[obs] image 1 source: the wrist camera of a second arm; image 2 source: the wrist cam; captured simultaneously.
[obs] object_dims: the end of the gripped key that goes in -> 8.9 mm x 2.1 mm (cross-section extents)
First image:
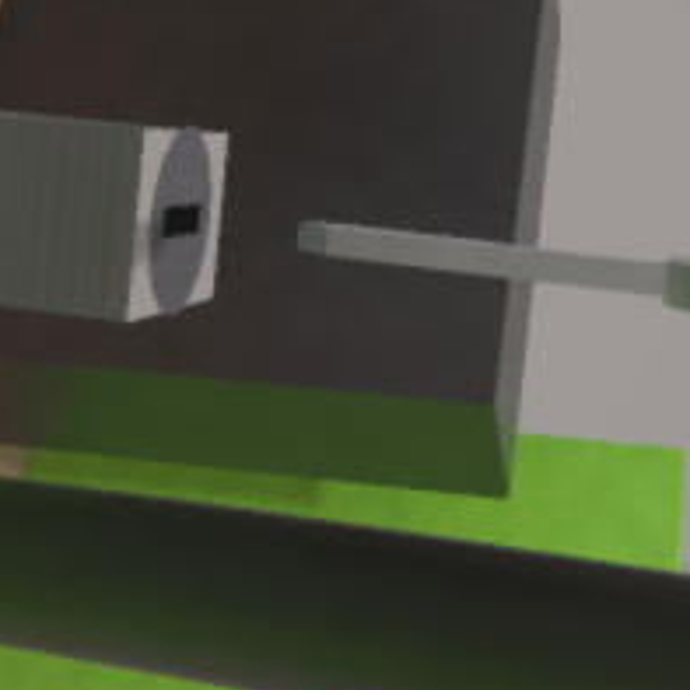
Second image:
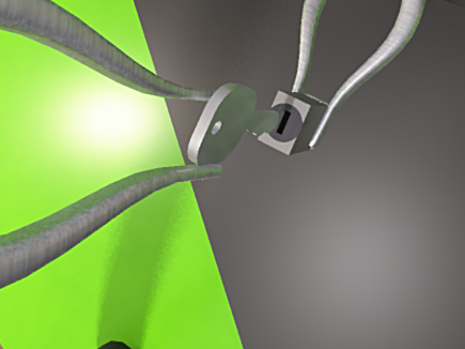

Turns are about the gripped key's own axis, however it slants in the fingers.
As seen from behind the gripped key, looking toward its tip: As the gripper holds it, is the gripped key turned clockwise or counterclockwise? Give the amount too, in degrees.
clockwise, 22 degrees
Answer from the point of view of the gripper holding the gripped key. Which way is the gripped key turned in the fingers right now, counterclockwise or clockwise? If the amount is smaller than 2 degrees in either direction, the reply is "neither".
clockwise
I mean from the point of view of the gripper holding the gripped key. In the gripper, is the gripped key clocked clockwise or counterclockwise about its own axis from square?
clockwise
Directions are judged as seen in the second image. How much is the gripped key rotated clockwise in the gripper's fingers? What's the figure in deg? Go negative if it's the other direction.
22
